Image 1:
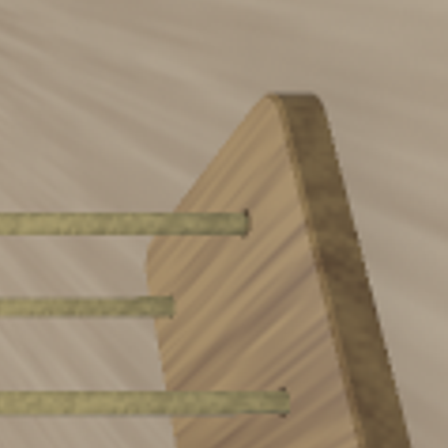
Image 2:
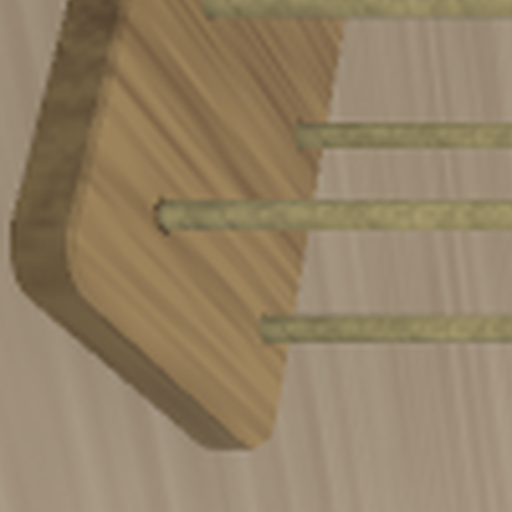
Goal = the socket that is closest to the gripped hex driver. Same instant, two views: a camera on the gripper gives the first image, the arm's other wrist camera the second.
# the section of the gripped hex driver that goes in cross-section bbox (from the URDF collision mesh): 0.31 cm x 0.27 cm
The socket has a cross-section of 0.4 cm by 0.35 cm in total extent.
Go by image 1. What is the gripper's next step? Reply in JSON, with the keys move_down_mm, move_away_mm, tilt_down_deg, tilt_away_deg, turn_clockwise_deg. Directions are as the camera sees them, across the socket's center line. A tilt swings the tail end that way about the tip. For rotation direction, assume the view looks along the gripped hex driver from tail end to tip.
{"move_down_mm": 0.0, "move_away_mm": 0.0, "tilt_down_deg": 0, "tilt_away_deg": 0, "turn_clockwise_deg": 0}
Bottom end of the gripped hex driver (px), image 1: (243, 223)
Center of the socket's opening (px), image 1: (244, 223)
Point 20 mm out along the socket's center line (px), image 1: (98, 223)
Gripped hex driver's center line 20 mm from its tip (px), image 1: (97, 224)
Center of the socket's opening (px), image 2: (163, 216)
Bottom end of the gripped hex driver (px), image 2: (165, 215)
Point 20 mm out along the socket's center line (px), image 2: (363, 215)
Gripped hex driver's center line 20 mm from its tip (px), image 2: (365, 215)
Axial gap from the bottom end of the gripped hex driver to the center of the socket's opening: 0.02 cm
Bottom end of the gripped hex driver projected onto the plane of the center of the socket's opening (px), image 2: (163, 215)
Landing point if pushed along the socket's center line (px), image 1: (244, 223)
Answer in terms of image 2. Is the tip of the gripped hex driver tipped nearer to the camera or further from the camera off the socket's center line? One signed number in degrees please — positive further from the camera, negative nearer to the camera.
0
